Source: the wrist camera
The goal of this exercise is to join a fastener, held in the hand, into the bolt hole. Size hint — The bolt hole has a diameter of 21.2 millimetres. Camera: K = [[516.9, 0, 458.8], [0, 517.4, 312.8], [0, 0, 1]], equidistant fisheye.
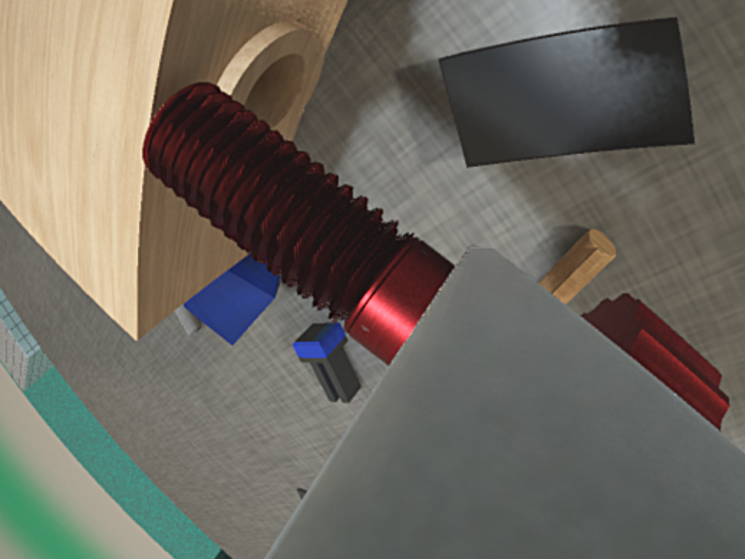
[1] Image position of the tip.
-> (180, 126)
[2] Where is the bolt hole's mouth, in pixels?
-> (275, 95)
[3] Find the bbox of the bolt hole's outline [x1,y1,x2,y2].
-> [242, 53, 306, 135]
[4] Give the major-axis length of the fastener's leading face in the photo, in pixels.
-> 101 px
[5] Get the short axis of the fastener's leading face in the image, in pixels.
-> 51 px
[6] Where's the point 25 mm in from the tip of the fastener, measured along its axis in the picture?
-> (277, 203)
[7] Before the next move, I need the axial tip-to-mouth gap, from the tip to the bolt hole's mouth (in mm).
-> 0.7 mm
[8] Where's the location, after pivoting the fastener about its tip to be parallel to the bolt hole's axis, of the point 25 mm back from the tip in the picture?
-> (279, 198)
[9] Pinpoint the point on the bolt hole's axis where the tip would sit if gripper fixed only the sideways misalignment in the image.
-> (277, 96)
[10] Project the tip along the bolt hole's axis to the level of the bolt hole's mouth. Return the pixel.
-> (178, 125)
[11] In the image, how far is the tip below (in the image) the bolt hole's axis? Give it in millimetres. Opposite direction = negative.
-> 15.6
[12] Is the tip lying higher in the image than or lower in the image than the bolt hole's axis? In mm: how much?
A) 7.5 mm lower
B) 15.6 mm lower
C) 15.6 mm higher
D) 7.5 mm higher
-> B
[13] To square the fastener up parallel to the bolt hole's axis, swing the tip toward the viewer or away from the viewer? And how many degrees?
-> away, 2.2°
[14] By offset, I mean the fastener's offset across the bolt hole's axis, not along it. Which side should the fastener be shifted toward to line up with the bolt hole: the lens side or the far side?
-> the far side
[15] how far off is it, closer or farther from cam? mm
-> closer, 25.0 mm
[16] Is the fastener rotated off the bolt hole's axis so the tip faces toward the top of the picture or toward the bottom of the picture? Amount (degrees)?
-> up, 2.4°
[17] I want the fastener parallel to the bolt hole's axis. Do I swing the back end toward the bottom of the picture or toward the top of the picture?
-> up
